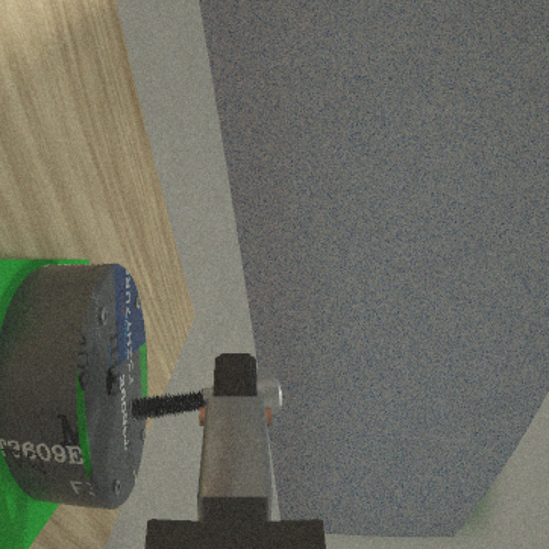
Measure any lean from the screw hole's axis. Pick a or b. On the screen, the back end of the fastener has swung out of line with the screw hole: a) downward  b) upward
b
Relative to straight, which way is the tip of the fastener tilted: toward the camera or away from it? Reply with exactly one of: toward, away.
toward
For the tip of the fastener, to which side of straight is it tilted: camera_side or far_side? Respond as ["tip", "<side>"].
["tip", "camera_side"]
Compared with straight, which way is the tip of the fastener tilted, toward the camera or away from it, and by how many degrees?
Toward the camera, 6°
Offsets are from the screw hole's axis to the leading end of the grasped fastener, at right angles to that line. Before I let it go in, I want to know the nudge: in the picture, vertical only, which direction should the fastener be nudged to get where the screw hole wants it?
Up
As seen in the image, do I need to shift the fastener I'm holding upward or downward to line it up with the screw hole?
upward
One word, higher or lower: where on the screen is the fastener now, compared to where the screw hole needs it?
lower
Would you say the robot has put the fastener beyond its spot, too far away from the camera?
No
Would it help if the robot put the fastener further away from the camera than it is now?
Yes
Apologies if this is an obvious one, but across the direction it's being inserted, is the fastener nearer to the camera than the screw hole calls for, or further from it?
nearer
